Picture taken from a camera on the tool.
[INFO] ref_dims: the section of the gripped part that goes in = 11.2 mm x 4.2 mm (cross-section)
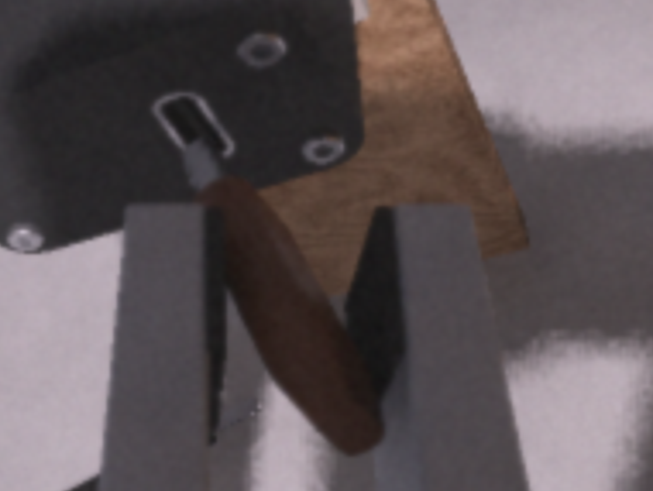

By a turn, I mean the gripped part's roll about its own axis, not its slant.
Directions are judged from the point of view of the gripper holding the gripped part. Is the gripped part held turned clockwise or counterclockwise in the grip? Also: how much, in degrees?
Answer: counterclockwise, 32°

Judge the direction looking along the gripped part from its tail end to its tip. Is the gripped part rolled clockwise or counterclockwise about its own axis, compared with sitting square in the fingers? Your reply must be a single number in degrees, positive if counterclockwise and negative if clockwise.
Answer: +32

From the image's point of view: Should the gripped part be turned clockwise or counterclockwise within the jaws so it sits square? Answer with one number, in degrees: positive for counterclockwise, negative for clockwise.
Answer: -32
